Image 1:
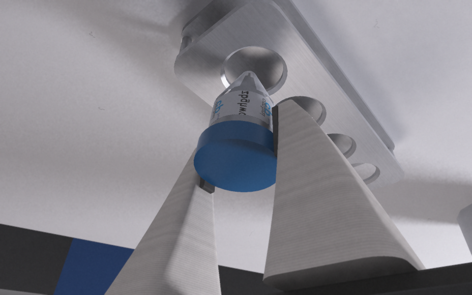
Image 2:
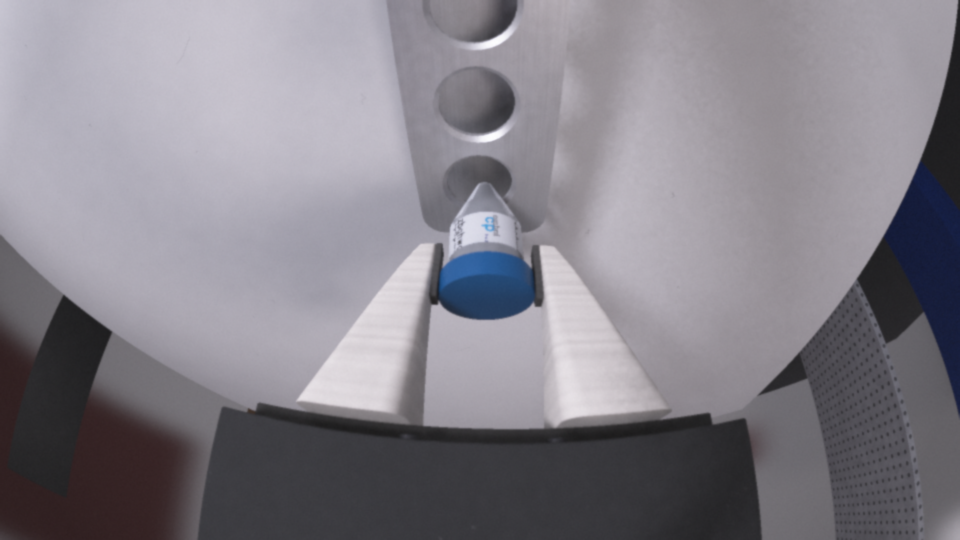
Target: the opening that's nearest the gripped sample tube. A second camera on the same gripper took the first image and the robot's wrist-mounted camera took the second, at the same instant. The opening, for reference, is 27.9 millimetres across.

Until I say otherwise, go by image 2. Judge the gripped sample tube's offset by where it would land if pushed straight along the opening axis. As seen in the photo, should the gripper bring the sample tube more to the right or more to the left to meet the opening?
It should bring it more to the left.
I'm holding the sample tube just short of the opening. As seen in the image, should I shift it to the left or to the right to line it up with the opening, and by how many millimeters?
To the left, 2.3 mm
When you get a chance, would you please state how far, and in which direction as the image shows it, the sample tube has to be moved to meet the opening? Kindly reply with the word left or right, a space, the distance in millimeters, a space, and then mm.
left 2.3 mm
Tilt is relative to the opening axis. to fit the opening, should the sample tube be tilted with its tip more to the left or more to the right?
right
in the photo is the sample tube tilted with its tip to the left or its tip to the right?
left
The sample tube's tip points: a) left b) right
a
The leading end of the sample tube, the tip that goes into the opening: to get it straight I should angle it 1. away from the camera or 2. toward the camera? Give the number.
1
